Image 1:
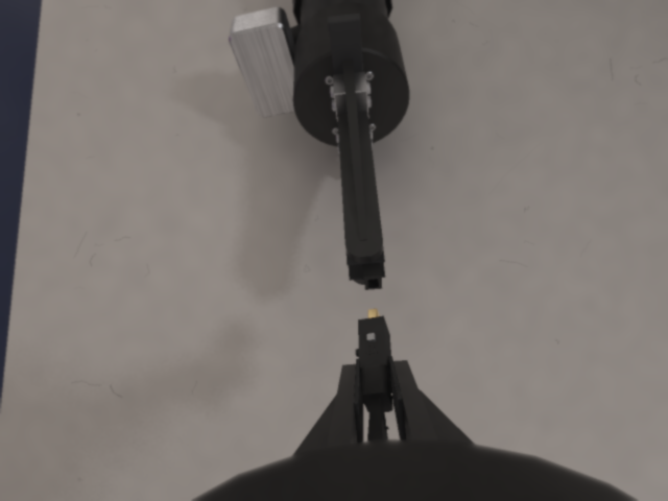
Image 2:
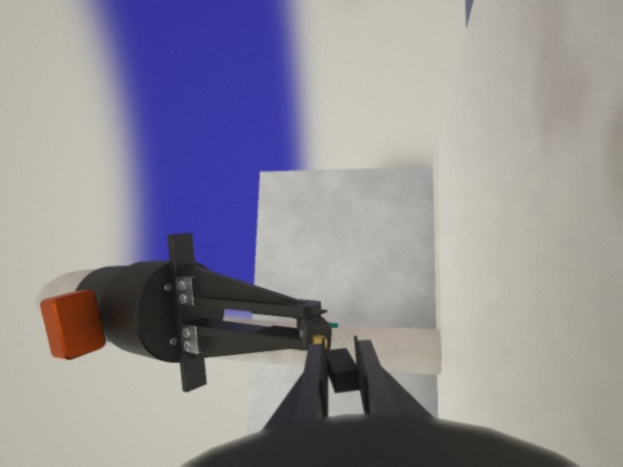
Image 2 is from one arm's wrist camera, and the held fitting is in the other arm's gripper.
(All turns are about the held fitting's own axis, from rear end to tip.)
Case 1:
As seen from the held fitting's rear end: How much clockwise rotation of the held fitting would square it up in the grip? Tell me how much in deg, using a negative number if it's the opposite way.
10
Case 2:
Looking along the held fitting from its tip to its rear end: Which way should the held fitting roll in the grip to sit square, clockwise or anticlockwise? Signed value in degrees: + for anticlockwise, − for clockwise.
10
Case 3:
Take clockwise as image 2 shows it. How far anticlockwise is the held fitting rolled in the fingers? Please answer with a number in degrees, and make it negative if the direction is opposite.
-10
